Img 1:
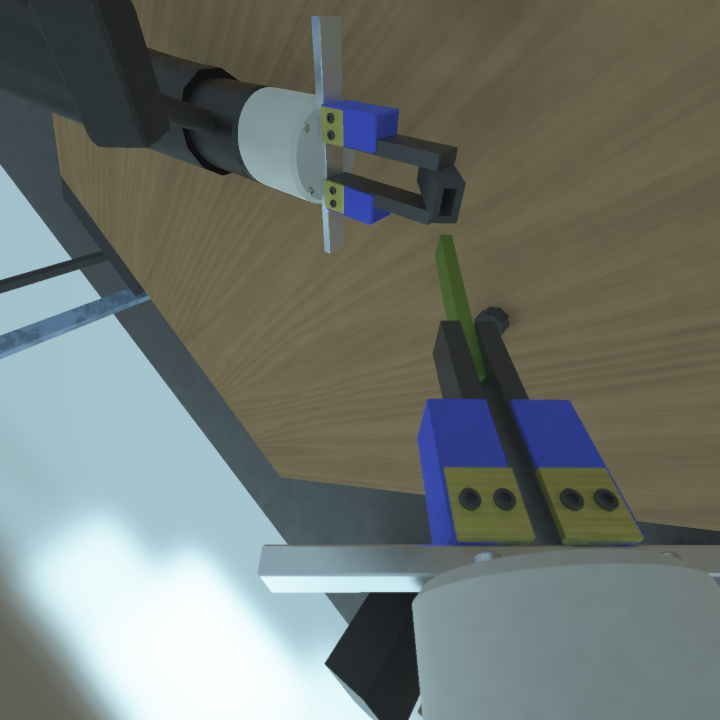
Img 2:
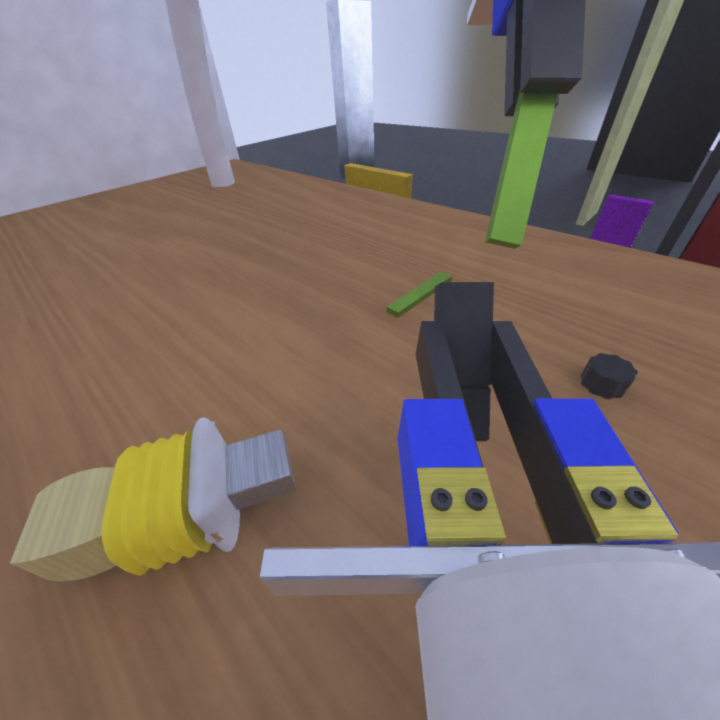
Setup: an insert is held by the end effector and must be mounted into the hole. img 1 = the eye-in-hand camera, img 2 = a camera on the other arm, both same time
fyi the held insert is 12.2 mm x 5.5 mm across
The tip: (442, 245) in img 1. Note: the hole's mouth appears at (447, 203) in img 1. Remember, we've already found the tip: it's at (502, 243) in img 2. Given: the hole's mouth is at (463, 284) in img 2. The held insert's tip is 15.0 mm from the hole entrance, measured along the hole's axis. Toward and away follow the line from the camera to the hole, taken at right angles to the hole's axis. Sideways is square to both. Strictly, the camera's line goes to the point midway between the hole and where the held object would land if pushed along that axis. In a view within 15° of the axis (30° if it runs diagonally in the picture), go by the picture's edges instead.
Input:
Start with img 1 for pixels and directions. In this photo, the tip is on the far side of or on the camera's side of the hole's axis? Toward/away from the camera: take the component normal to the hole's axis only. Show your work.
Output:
Img 1: tip at (442, 245), hole at (447, 203)
Img 2: tip at (502, 243), hole at (463, 284)
Let g be the gap along the axis, d the offset away from img 1's camera, and s the offset to the right in img 1
s ≈ -9.5 mm
In img 1 it looks 15.4 mm out along the axis: 0.41 g + 0.91 d + 0.06 s = 15.4
In img 2 it looks 14.6 mm out along the axis: 0.99 g - 0.1 d - 0.09 s = 14.6
Solving: g = 15.0 mm, d = 10.8 mm
Answer: Far side
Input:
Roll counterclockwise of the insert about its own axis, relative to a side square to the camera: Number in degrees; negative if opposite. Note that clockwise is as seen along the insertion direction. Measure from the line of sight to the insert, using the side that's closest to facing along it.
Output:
-22
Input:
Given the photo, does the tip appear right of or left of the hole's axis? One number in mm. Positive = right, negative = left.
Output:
-9.5
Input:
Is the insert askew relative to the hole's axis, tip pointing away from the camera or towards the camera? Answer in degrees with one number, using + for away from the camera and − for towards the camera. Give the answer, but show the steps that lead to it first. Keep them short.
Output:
If it were straight, the insert would be seen about 30° from end-on
It's seen about 41° from end-on
Its rear end leans 41 - 30 = 11° away from the camera, so its tip points towards the camera
Answer: -11
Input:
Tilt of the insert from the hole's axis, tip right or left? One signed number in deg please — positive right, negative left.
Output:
6
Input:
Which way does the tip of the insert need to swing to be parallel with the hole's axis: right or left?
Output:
Left
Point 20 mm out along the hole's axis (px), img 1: (456, 220)
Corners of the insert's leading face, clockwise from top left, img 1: (440, 234), (451, 234), (445, 255), (434, 255)
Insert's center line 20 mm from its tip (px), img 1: (449, 274)
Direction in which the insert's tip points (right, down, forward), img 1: [-0.01, -0.84, 0.54]
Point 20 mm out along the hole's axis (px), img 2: (464, 231)
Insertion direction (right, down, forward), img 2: [0.00, 1.00, 0.08]
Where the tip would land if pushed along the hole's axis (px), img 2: (501, 283)
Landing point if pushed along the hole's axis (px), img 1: (437, 231)
